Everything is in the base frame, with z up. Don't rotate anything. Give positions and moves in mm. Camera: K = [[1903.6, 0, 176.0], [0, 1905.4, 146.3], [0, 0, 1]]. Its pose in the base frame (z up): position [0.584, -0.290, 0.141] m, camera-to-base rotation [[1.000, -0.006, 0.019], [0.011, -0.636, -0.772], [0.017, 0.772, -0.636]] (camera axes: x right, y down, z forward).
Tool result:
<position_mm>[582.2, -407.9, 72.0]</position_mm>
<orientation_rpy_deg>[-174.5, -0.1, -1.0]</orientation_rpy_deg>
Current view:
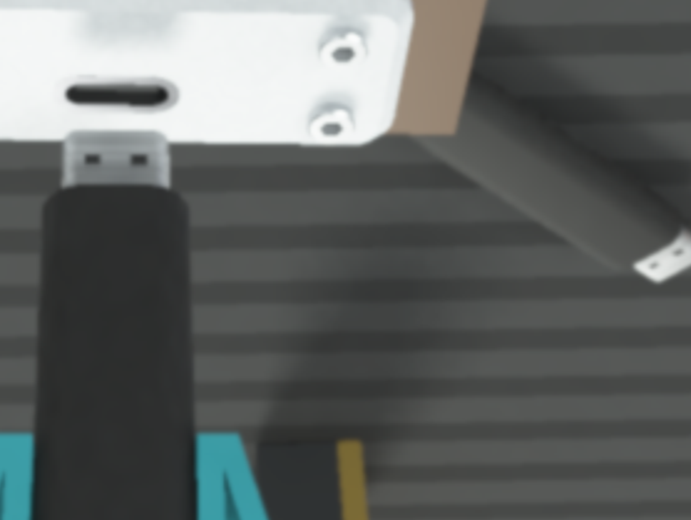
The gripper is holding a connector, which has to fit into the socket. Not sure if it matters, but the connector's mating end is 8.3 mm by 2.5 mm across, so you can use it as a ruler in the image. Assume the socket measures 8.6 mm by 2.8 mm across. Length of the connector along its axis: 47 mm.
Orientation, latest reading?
[-174.5, -0.1, -1.0]
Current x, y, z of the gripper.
[582.2, -407.9, 72.0]
